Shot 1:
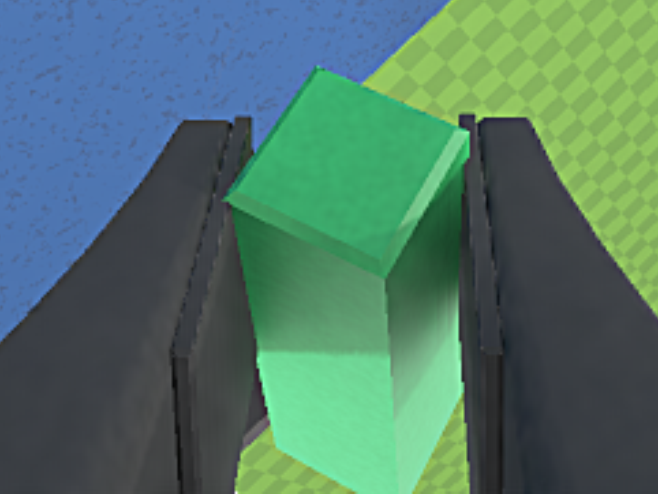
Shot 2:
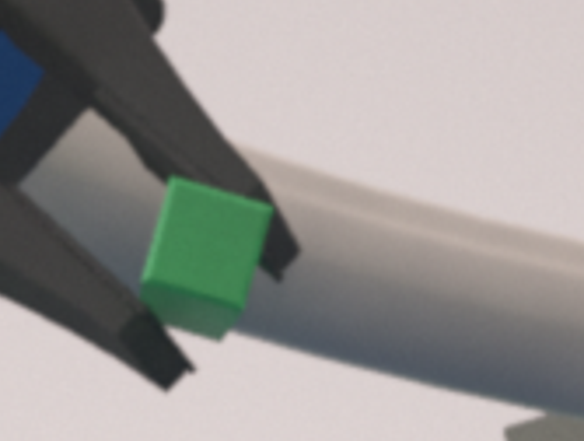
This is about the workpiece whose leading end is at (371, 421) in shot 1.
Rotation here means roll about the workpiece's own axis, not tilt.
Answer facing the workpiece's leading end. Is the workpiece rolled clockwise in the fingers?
no

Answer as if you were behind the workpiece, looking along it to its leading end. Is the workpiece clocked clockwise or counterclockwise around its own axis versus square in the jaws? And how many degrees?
clockwise, 28°

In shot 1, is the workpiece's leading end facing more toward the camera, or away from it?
away
